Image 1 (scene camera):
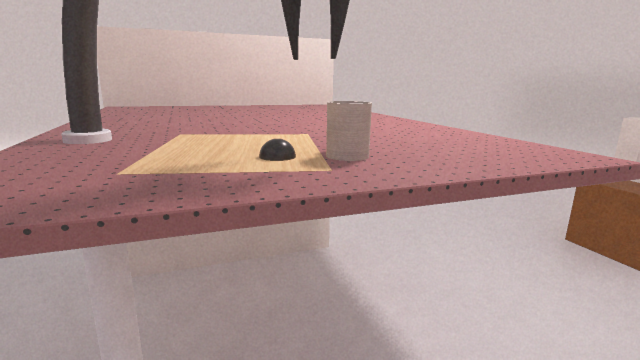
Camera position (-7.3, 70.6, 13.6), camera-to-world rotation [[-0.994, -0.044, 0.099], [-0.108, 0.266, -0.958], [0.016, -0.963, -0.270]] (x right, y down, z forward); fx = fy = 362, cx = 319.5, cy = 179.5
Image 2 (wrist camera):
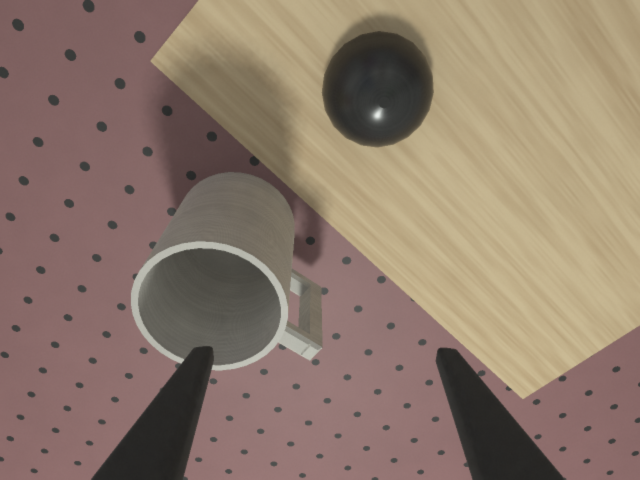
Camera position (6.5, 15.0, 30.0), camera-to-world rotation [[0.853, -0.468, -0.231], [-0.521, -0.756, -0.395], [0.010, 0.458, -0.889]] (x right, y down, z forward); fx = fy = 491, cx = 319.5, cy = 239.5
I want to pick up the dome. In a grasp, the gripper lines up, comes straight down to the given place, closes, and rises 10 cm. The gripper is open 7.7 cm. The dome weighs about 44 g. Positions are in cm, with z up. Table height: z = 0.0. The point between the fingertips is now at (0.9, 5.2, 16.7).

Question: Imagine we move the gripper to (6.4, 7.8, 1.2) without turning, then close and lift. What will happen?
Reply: It's held firmly, and lifts cleanly.

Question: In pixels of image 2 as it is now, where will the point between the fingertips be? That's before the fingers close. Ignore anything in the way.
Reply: (378, 107)

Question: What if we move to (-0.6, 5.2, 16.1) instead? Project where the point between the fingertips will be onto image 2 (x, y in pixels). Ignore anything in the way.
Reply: (290, 360)
